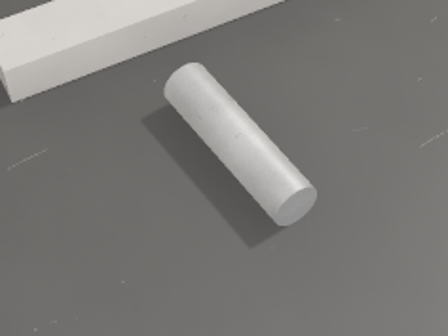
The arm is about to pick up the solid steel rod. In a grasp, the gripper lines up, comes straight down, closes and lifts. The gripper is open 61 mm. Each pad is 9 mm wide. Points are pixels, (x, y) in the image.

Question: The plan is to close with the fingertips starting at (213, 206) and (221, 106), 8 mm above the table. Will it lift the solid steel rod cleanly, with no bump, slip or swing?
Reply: No.
